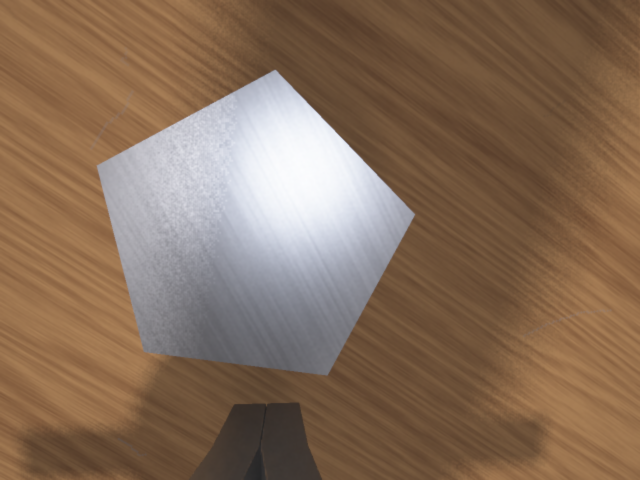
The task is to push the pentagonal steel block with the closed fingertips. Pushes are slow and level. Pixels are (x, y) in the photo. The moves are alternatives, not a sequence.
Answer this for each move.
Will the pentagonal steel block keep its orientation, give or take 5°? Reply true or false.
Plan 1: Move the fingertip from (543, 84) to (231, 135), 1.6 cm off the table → false
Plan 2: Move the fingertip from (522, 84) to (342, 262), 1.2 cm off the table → false
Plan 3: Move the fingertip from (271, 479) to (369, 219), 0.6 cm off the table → false
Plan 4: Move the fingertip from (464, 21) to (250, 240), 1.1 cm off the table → true
